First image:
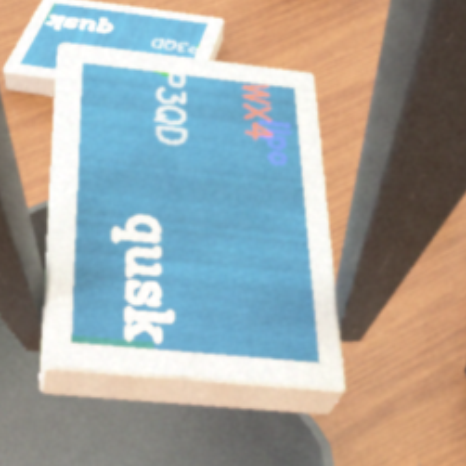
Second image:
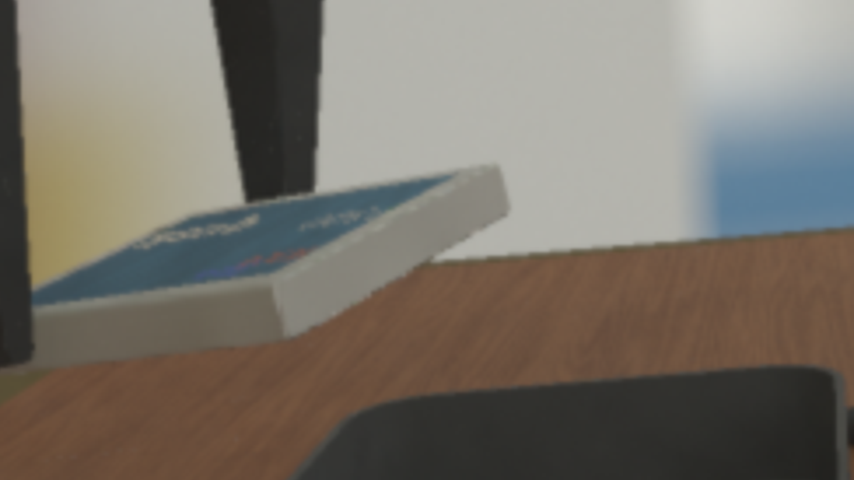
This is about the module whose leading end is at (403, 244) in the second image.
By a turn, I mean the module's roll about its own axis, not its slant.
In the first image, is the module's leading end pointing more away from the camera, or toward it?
away
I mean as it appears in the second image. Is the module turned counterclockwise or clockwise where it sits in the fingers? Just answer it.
counterclockwise
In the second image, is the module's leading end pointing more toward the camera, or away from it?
toward
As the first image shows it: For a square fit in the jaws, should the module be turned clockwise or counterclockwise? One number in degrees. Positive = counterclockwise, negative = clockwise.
+12
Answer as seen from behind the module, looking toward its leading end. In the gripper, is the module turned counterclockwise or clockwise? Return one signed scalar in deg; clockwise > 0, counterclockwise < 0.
+12
